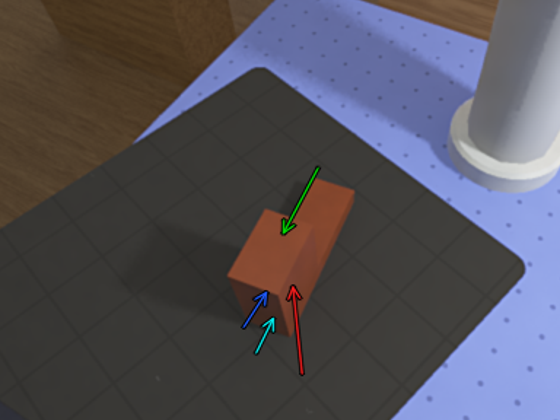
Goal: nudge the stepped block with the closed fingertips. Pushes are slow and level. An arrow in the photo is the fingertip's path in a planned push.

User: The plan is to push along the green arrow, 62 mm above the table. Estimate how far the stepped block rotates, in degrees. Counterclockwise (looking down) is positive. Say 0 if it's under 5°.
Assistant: 0
